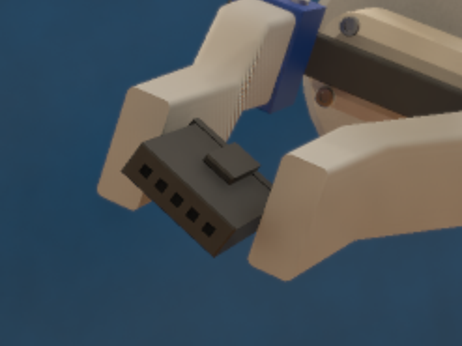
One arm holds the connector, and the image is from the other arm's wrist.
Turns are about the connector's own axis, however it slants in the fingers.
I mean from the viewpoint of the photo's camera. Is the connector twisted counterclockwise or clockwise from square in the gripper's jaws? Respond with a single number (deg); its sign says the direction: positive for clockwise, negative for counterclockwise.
19
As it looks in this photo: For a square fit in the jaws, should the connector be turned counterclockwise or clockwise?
Counterclockwise
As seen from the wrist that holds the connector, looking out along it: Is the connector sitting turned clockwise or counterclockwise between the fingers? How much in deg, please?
19° counterclockwise
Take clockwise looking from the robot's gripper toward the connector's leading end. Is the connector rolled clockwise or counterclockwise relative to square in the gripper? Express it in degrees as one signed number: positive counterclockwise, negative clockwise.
19
